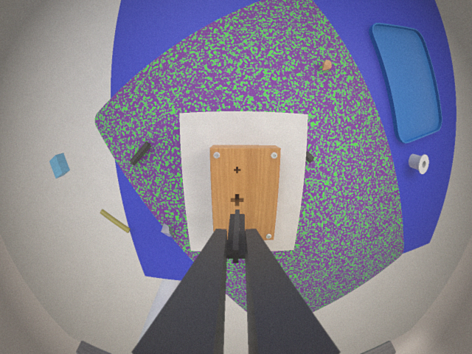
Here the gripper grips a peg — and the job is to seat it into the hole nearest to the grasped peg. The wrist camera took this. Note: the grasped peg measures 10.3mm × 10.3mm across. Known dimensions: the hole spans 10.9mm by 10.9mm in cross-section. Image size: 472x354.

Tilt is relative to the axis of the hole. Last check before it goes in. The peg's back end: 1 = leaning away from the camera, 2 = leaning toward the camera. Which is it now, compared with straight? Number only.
1
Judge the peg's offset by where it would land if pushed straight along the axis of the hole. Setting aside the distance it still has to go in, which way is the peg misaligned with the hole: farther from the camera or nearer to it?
Farther
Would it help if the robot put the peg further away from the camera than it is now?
No
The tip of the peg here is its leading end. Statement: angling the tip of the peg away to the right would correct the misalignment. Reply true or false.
false
